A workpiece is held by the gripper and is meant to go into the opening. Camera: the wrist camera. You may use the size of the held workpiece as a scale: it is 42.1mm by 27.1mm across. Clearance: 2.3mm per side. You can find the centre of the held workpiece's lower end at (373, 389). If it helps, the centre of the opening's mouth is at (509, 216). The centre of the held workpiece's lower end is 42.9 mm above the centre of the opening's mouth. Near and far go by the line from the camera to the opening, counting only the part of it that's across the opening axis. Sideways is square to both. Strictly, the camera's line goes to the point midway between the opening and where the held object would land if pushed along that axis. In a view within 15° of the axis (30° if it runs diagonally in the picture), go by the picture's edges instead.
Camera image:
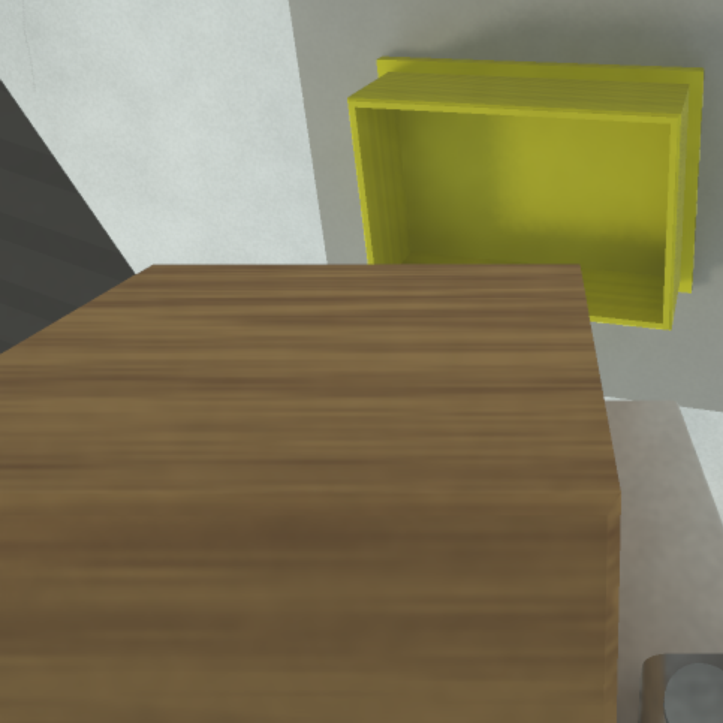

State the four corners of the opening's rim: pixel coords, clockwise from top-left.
(354, 107), (670, 123), (662, 323), (377, 291)
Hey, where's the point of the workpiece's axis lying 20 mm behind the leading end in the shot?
(320, 501)
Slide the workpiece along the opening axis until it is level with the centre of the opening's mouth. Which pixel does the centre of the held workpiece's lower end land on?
(495, 215)
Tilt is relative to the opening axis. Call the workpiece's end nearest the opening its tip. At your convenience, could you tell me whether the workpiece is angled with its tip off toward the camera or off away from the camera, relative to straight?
Away
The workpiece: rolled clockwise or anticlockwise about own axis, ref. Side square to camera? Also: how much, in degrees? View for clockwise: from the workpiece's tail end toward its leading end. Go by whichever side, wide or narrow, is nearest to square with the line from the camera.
anticlockwise, 26 deg
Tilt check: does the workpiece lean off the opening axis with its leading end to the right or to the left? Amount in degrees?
left, 5 deg
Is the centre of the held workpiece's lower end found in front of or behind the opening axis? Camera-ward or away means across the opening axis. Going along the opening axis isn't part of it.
behind
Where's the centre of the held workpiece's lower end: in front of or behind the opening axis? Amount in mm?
behind, 1.2 mm
